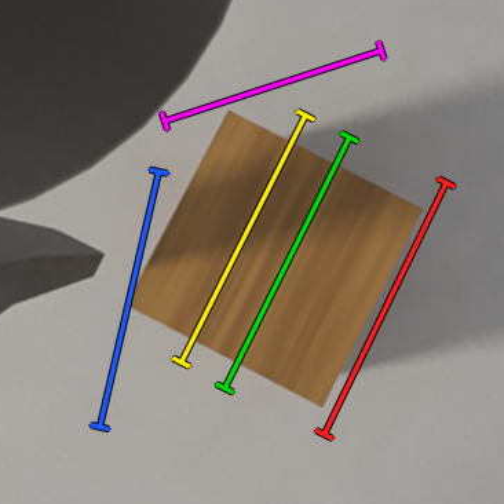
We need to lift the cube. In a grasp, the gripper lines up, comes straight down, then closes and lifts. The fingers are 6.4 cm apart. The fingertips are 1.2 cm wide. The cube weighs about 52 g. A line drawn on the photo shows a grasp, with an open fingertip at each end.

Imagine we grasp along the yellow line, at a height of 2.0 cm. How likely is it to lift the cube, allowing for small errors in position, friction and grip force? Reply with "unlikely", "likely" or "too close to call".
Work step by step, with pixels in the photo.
Open fingertips: [181, 362] and [305, 115]
Way in: clear.
The fingers overlap it by 2.4 cm from their tips.
Width at the pads: 4.4 cm
Once gripped, the pads press on it head-on.
Weight: about 52 g
Center of mass: [282, 258], 1.0 cm horizontally from the middle of where it's gripped
The pads can hold that.
Answer: likely
